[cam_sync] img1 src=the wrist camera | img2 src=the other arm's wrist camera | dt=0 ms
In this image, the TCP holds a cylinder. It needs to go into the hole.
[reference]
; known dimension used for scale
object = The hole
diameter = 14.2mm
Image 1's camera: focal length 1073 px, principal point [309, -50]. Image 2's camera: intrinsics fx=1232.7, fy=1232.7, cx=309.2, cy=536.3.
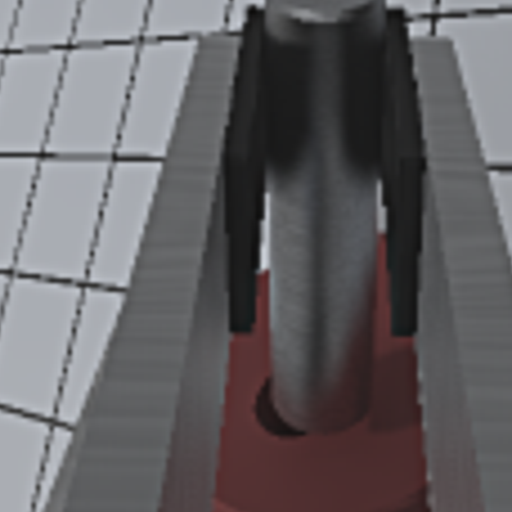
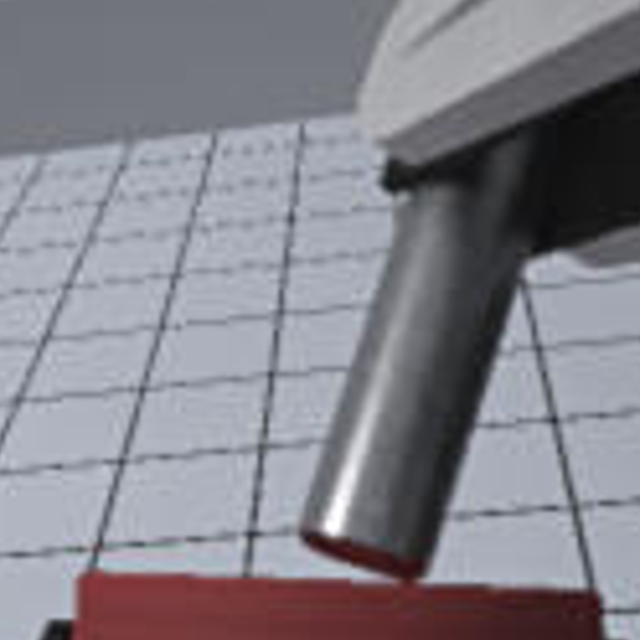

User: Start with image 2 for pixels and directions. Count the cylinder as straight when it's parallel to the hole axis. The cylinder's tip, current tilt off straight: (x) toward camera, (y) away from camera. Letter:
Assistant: x
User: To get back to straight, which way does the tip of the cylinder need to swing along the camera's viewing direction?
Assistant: Away from the camera
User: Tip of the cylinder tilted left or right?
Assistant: Left
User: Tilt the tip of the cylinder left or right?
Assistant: Right
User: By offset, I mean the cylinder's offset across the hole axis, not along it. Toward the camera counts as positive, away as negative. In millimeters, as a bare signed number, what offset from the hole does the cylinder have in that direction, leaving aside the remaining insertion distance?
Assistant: 1
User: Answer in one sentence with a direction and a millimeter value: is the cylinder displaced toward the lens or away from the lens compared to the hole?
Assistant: It is displaced 1 mm toward the lens.
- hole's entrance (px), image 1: [302, 395]
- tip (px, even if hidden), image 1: [322, 397]
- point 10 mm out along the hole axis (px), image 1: [280, 343]
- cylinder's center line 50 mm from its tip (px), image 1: [324, 86]
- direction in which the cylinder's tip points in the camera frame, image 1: [0.00, 0.91, 0.42]
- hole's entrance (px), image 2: [311, 579]
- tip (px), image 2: [359, 561]
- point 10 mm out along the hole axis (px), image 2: [315, 479]
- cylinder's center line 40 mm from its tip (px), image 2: [477, 195]
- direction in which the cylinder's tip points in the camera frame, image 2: [-0.31, 0.94, -0.15]
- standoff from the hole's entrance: 2 mm
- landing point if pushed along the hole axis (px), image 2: [358, 581]
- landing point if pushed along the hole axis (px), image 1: [326, 407]
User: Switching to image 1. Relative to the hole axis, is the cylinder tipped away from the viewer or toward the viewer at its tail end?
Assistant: toward
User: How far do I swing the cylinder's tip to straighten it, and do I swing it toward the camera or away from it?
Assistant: 6°, toward the camera
